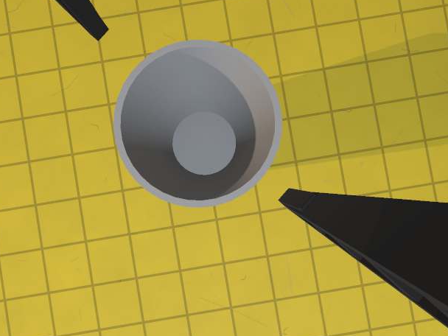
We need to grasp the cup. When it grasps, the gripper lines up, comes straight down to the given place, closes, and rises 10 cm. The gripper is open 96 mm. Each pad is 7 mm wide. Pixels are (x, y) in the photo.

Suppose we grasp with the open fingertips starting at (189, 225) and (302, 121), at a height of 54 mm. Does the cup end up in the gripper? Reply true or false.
false
